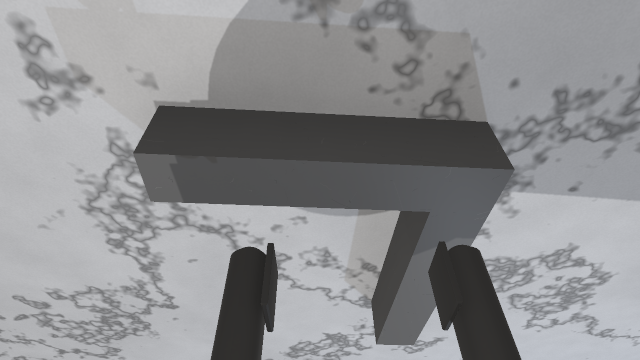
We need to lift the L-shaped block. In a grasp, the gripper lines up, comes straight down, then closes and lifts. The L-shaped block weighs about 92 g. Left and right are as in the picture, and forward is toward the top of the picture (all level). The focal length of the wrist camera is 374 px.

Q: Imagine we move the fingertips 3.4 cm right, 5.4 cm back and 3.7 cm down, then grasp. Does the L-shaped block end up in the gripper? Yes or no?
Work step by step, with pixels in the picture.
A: Open fingertips: (367, 257) and (464, 256)
Their height above the table: 0.7 cm
Way in: clear.
The fingers overlap it by 1.7 cm from their tips.
Width at the pads: 2.0 cm
Once gripped, the pads press on it head-on.
Weight: about 92 g
Center of mass: (376, 222), 3.7 cm horizontally from the middle of where it's gripped
The pads can hold that.
Answer: Yes
